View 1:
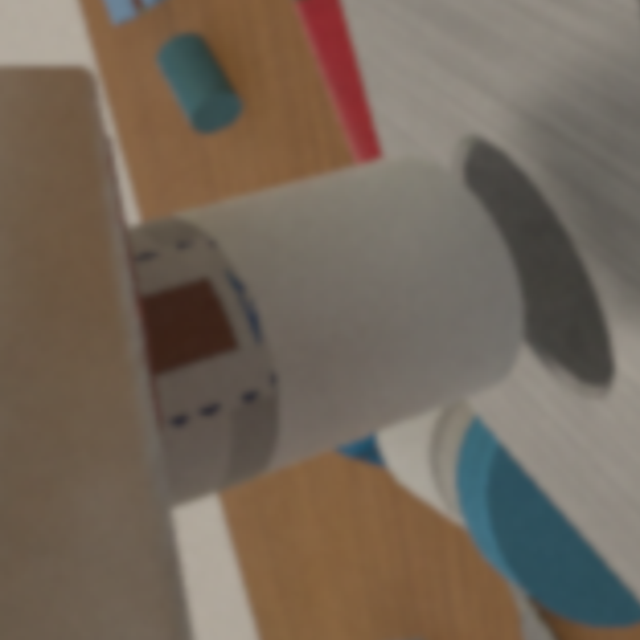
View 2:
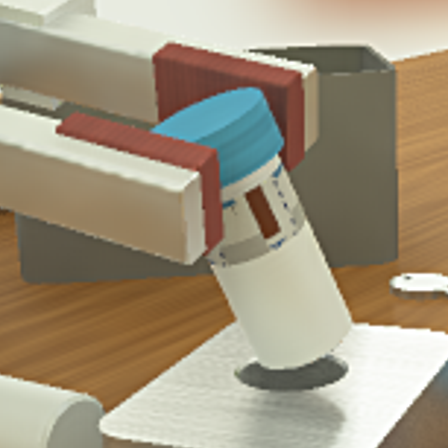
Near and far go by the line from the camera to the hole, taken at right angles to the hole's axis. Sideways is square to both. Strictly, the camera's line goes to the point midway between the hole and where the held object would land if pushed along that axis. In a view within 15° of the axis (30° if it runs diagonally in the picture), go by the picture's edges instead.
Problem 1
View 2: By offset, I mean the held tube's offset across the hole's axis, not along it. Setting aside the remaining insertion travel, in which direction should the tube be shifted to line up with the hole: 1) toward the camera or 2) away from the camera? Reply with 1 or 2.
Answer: 2
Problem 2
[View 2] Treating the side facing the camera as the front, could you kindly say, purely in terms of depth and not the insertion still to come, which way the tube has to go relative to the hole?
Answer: Toward the back
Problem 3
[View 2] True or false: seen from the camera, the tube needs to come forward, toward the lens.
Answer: False
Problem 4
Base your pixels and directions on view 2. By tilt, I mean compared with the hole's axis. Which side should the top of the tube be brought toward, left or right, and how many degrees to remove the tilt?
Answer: Right, 20.6°
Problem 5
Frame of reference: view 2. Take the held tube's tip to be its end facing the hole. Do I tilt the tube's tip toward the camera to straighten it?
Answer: Yes.
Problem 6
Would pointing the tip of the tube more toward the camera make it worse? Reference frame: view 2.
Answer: No
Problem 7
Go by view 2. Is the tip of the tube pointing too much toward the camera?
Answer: No
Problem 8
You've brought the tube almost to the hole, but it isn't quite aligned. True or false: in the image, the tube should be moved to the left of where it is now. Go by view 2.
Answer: True
